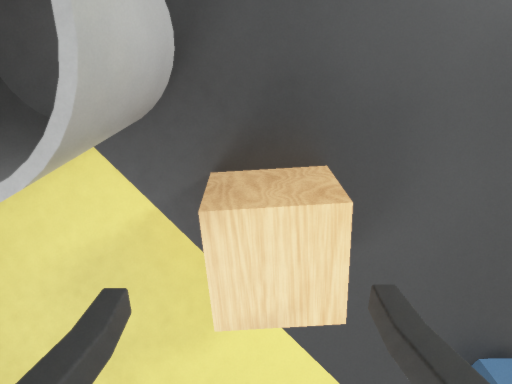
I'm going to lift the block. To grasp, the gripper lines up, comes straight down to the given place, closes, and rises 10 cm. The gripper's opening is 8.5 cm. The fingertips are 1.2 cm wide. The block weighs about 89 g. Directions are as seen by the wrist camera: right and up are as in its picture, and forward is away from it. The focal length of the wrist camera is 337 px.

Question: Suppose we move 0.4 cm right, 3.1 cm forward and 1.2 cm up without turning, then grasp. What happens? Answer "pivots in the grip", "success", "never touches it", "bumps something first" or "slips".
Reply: success

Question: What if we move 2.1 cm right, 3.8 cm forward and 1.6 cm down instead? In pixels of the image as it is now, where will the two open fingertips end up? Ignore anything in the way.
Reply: [204, 309] and [386, 307]
